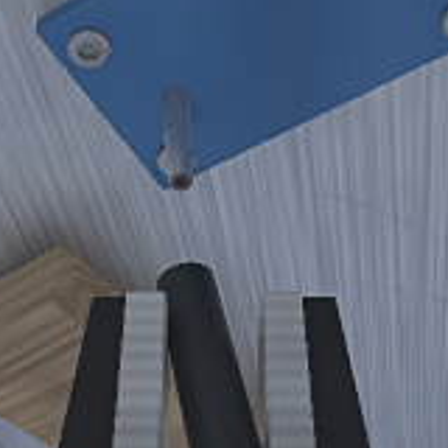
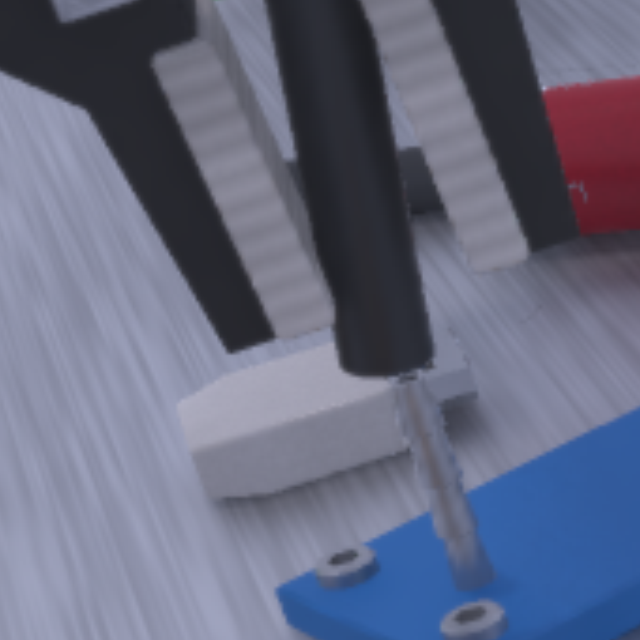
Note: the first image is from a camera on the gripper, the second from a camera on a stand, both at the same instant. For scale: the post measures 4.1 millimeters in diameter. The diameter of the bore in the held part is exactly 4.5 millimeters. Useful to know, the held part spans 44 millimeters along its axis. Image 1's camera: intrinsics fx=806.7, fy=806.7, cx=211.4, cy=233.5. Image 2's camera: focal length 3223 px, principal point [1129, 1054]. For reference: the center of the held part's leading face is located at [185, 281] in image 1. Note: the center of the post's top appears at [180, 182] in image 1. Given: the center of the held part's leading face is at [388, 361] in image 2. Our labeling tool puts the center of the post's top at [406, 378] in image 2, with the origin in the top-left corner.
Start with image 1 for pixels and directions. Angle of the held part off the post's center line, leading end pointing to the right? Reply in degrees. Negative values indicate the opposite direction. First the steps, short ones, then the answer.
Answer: Leading end at [185, 281]
20 mm back along its center line: [213, 401]
If it were straight, that would be at [192, 402]
The difference has a component of 21.3 px to the right
At about 8.28 px/mm, that's 21.3 / 8.28 = 2.6 mm
Its rear end leans asin(2.6 / 20) = 7° that way, so its leading end points to the left
Answer: -7
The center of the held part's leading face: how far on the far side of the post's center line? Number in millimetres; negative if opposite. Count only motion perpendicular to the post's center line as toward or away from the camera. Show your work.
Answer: Image 1: leading end at [185, 281], post at [180, 182]
Image 2: leading end at [388, 361], post at [406, 378]
Let g be the gap along the axis, d the offset away from image 1's camera, and s the offset to the right in image 1
s ≈ -0.2 mm
In image 1 it looks 13.8 mm out along the axis: 0.64 g + 0.77 d = 13.8
In image 2 it looks 1.8 mm out along the axis: 0.94 g - 0.33 d - 0.02 s = 1.8
Solving: g = 6.3 mm, d = 12.6 mm
Answer: 12.6
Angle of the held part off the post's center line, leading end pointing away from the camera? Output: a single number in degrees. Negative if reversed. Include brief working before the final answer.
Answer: If it were straight, the held part would be seen about 47° from end-on
It's seen about 48° from end-on
Its rear end leans 48 - 47 = 1° further from the camera, so its leading end points nearer to the camera
Answer: -1
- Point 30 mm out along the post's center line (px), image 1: [191, 361]
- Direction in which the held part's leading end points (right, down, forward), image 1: [-0.20, -0.68, 0.71]
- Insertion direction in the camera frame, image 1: [-0.07, -0.68, 0.73]
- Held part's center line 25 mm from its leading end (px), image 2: [330, 71]
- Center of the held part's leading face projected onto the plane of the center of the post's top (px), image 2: [411, 429]
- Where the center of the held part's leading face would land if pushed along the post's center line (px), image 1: [183, 249]
